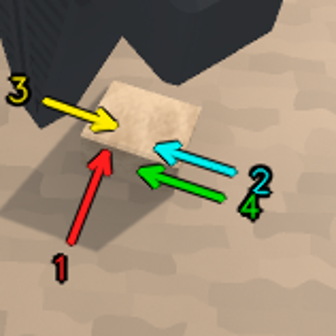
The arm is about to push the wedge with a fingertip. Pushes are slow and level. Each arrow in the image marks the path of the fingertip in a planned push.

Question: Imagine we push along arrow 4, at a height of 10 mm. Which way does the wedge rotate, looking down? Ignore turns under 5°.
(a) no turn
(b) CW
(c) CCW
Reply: b
